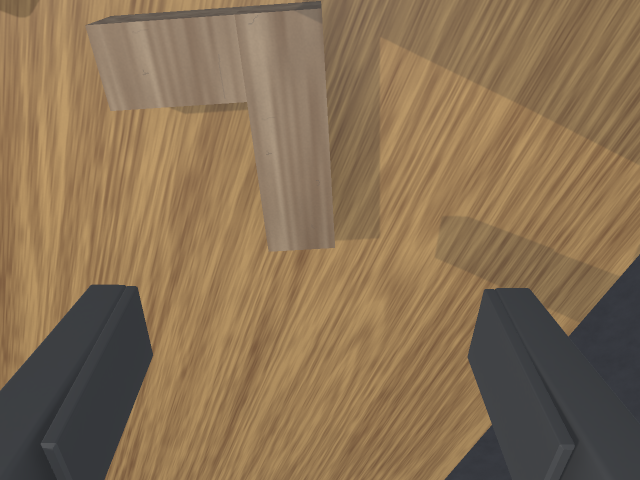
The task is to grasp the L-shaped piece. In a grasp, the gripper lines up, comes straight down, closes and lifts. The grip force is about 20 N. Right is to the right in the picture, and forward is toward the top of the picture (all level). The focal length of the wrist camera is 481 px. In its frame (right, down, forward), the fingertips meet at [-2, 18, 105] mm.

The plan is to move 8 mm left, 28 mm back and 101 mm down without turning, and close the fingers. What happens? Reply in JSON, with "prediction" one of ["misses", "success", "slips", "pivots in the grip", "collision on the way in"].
{"prediction": "success"}

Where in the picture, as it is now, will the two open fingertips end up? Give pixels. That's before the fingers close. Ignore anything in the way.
[210, 212] and [378, 214]
